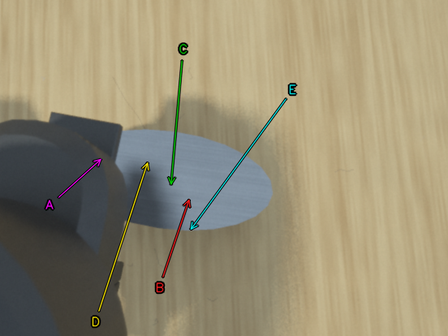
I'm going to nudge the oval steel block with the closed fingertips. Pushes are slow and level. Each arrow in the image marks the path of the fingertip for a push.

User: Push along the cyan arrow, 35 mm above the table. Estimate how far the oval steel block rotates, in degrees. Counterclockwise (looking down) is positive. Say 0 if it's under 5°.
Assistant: -46
